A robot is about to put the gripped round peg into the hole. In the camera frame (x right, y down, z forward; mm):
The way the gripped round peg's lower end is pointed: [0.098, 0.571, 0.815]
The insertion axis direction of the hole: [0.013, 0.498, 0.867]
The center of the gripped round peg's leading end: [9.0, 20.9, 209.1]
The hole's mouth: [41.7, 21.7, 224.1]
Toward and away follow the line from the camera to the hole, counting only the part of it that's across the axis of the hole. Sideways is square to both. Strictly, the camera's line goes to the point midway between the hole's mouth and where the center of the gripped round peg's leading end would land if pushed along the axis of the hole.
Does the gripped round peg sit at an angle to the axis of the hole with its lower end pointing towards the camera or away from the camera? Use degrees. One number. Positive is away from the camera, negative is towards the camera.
-4
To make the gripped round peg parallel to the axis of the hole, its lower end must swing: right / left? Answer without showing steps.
Left
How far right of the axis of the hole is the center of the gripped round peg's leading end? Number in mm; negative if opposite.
-30
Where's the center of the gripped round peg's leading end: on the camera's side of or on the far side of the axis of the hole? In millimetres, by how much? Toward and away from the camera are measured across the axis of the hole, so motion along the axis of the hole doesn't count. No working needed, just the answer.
Camera's side, 15 mm
